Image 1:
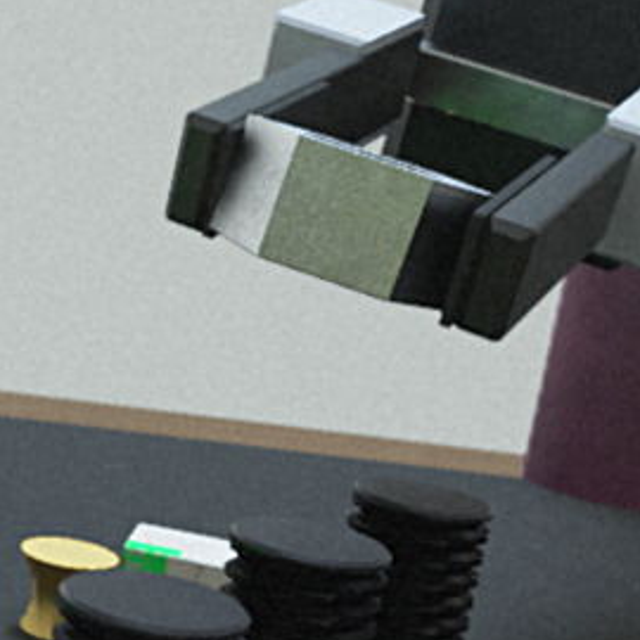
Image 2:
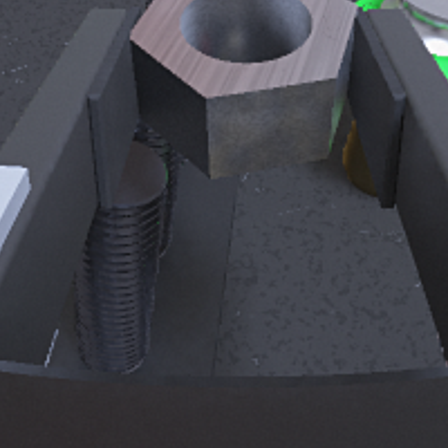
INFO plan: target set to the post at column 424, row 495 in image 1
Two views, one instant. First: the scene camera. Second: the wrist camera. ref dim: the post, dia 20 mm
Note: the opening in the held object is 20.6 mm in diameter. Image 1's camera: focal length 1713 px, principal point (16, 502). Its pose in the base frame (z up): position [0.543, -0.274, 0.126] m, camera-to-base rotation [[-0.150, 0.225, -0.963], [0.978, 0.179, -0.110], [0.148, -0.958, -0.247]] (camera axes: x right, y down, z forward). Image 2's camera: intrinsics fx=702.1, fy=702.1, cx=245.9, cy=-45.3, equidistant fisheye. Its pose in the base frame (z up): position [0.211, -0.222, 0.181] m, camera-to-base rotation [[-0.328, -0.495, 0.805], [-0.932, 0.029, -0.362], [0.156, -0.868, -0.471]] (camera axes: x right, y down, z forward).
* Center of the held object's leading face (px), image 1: (330, 270)
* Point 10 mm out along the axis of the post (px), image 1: (439, 425)
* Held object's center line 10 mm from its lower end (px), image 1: (355, 203)
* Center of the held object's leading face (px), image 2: (246, 101)
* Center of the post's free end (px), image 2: (120, 169)
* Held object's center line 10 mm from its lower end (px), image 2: (246, 56)
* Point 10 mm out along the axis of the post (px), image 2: (122, 134)
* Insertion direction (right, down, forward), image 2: [-0.16, 0.87, 0.47]
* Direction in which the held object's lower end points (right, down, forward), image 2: [0.00, 0.86, 0.51]
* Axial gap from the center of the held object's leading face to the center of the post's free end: 27.1 mm
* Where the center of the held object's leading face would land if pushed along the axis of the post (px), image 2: (224, 205)
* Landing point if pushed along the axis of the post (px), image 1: (294, 454)
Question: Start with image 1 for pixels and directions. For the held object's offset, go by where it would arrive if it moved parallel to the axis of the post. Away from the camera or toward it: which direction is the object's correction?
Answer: Toward the camera.
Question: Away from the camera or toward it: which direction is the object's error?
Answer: Away from the camera.
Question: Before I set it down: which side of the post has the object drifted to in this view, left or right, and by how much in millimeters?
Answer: Left, 18.9 millimeters
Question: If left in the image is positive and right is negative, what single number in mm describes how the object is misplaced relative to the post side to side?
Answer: +18.9 mm
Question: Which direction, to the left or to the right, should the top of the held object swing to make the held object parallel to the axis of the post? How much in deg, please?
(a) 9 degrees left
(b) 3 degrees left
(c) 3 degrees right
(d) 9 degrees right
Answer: a
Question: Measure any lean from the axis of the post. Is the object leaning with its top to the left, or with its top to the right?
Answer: Top to the right
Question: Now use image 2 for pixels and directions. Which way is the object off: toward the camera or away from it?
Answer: Toward the camera, 5.6 mm.
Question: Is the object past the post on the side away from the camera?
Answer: No
